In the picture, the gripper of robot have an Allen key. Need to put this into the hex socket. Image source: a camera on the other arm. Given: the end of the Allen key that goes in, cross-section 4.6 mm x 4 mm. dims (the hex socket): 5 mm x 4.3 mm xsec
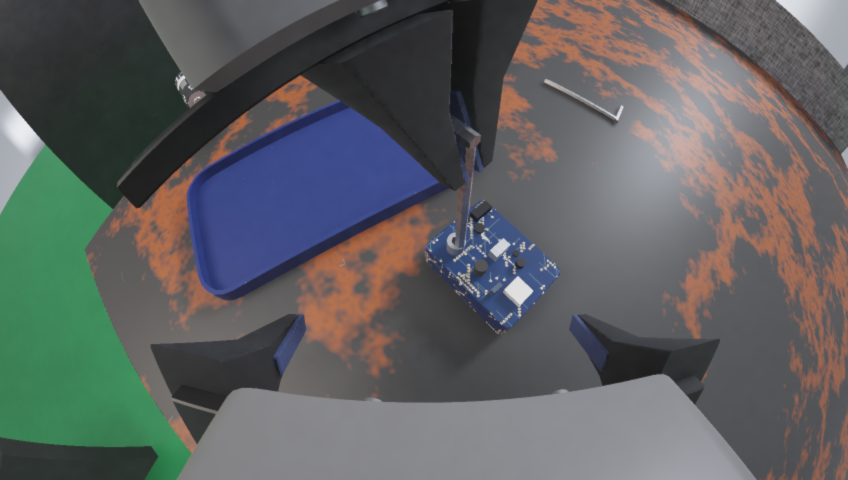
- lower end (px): (460, 243)
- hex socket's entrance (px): (456, 240)
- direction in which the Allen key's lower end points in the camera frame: [0.07, 0.40, 0.91]
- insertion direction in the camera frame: [0.00, 0.46, 0.89]
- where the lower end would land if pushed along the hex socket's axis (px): (459, 245)
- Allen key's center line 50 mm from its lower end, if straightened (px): (475, 170)
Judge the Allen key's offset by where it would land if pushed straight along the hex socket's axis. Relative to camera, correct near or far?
Far
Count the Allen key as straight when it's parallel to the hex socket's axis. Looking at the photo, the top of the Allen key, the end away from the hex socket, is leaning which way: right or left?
left
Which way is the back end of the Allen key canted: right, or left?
It's canted left.
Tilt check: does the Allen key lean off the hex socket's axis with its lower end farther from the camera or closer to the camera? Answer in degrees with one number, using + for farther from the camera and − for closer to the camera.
4
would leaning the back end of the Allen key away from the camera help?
yes
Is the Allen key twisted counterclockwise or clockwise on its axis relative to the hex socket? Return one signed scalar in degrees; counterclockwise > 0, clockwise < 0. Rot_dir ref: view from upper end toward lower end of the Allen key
0
